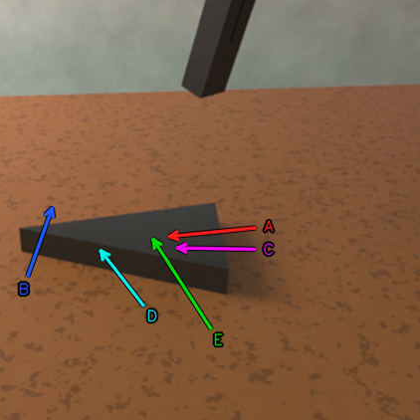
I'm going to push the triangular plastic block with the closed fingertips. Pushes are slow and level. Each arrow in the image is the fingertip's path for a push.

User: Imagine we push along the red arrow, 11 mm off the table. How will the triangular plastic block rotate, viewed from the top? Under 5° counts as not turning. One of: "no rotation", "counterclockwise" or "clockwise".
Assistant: no rotation
